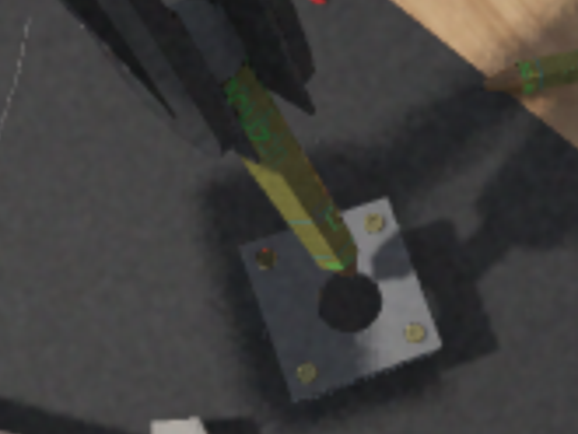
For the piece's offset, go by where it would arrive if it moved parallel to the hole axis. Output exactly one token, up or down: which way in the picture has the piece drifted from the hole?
up
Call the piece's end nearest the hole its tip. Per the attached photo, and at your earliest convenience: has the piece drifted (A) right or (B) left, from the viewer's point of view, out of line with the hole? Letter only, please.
A
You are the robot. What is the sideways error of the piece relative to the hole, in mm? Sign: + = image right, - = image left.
+1.3 mm
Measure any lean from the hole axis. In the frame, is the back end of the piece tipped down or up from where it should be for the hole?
up
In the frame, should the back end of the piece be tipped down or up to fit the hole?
down
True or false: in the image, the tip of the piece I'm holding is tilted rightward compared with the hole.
True
